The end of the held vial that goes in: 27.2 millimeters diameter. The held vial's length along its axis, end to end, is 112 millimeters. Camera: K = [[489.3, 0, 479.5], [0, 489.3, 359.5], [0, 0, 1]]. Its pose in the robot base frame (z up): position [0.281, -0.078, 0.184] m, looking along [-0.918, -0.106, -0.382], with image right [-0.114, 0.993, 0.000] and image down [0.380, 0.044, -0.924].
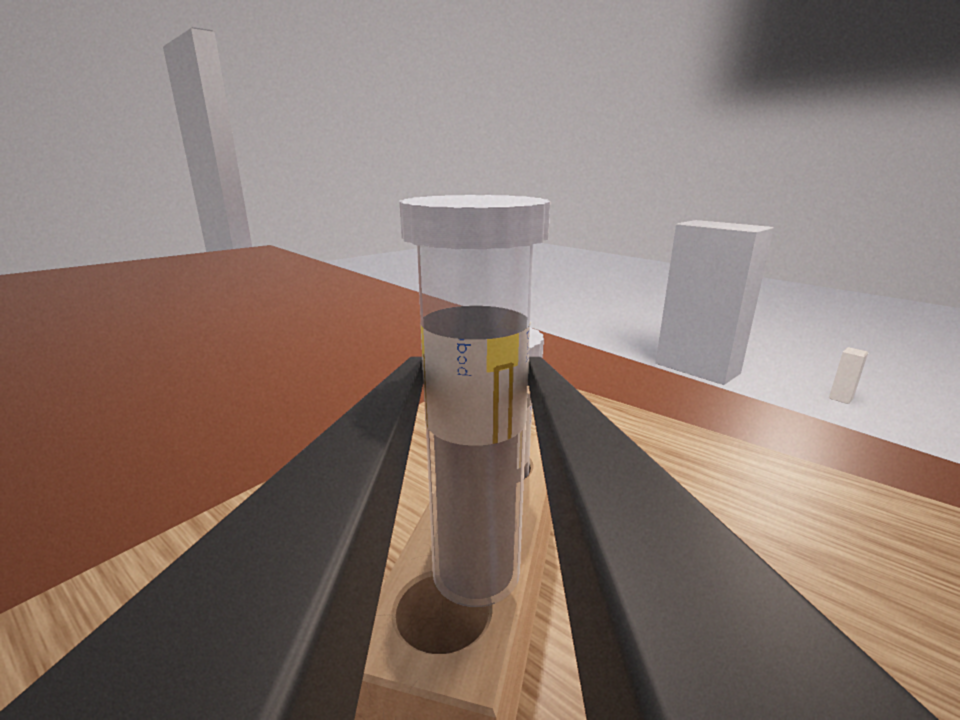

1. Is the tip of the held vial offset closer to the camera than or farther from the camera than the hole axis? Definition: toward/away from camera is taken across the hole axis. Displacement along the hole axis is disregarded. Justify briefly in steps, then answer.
Lower end at (476, 572), hole at (442, 608)
Gap along the axis ≈ 8.3 mm
Pushed straight in, it lands at (476, 592)
Its miss has a component of 14.2 px farther from the camera
Scale that way ≈ 2.64 px/mm
Offset = 14.2 / 2.64 = 5.4 mm
So: Farther

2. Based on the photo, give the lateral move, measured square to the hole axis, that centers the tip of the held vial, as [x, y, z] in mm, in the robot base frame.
[7.1, -9.8, 0.0]

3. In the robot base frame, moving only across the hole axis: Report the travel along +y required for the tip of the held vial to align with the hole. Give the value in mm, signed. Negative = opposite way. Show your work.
Move right ≈ -10.8 mm, along [-0.17, 0.99, 0.00]
Move farther from the camera ≈ -5.4 mm, along [-0.99, -0.17, 0.00]
y: -10.8 × 0.99 + -5.4 × -0.17 = -9.8 mm
So: -9.8

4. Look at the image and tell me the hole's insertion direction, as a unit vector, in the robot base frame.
[0.00, 0.00, -1.00]

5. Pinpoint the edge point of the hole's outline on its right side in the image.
(488, 605)

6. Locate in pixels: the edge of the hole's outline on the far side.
(443, 571)

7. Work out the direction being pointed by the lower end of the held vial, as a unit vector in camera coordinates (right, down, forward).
[0.00, 0.92, 0.38]

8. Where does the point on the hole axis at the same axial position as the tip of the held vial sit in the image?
(441, 588)
